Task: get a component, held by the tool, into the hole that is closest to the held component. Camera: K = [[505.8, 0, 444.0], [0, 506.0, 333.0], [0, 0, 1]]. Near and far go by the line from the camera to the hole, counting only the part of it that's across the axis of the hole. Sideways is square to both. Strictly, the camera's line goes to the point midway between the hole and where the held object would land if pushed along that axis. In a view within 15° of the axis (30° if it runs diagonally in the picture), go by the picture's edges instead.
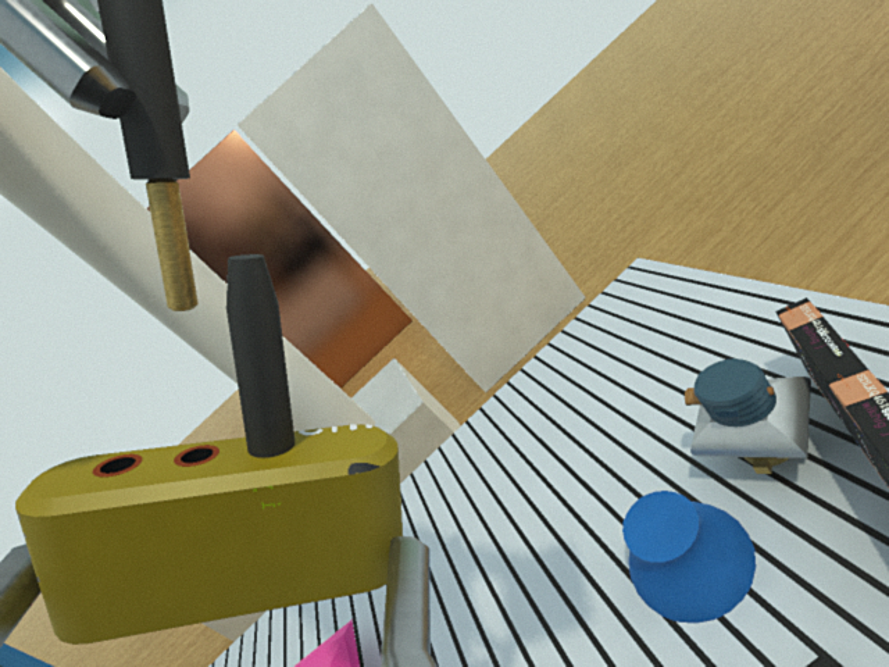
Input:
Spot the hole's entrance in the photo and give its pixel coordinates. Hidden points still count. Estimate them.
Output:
(197, 455)
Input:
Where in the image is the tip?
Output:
(183, 309)
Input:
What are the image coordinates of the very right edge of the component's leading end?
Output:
(194, 308)
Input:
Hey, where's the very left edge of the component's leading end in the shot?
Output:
(172, 310)
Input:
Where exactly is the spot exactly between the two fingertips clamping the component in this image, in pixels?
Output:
(149, 111)
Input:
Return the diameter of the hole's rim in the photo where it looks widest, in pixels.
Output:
34 px
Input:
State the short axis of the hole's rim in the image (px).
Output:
13 px
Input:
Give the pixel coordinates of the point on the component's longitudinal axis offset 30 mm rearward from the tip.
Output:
(144, 81)
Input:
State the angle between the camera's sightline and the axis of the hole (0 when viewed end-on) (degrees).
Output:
64 degrees
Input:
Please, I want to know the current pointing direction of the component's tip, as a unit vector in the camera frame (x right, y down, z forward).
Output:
[0.03, 0.96, 0.27]
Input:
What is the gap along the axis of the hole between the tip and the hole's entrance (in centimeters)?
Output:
2.2 cm
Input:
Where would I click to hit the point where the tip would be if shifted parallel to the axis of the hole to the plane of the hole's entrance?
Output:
(208, 448)
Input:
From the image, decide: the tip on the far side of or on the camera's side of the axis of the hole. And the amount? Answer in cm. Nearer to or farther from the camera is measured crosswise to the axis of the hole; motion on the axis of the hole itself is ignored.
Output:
far side, 0.2 cm
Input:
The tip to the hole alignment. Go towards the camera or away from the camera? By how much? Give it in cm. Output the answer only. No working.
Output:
towards, 0.2 cm
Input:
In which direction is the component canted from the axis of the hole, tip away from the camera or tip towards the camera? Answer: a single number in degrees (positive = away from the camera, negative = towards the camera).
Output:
-1
